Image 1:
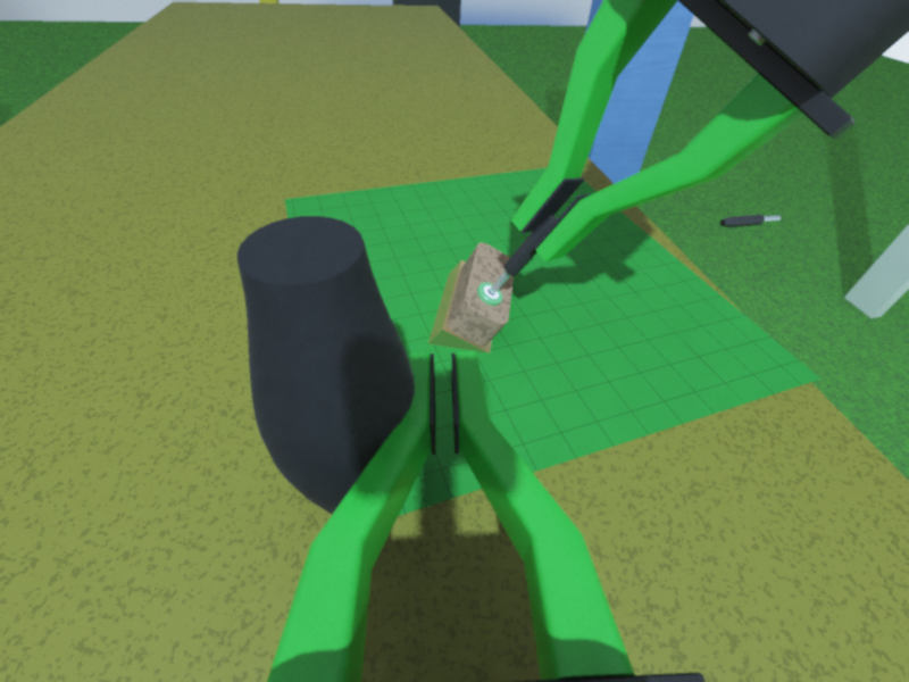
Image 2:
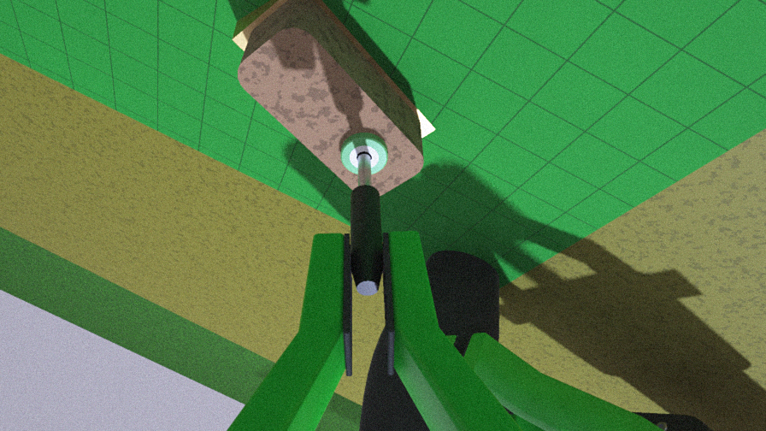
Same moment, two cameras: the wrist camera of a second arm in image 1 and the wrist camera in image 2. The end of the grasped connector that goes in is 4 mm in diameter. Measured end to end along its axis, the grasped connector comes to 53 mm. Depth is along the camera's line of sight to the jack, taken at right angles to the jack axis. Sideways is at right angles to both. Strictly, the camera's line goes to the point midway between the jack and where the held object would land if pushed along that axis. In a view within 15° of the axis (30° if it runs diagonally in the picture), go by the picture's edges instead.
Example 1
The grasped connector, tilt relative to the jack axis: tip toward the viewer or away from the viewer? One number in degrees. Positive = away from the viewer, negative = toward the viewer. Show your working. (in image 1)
If it were straight, the grasped connector would be seen about 55° from end-on
It's seen about 54° from end-on
Its rear end leans 55 - 54 = 1° toward the viewer, so its tip points away from the viewer
Answer: 1

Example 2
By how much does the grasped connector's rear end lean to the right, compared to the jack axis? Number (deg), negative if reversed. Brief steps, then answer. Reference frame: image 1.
Tip at (491, 291)
50 mm back along its center line: (550, 223)
If it were straight, that would be at (547, 220)
The difference has a component of 4.1 px to the right
At about 2.19 px/mm, that's 4.1 / 2.19 = 1.9 mm
Its rear end leans asin(1.9 / 50) = 2° that way, so its tip points to the left
Answer: 2

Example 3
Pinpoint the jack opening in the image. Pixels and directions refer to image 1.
(491, 292)

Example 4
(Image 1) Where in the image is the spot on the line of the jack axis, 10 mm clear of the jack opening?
(501, 279)

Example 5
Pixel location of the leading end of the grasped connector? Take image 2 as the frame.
(364, 157)

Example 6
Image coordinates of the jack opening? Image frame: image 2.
(364, 157)

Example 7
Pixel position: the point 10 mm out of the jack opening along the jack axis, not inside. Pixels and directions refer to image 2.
(363, 178)

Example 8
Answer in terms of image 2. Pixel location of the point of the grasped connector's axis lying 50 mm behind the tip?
(367, 280)

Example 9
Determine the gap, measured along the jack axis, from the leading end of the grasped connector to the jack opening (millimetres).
0.2 mm

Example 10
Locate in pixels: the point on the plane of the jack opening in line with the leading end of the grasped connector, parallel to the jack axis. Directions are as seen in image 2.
(364, 157)

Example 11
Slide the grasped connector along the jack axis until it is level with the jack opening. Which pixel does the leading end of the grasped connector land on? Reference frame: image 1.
(491, 292)
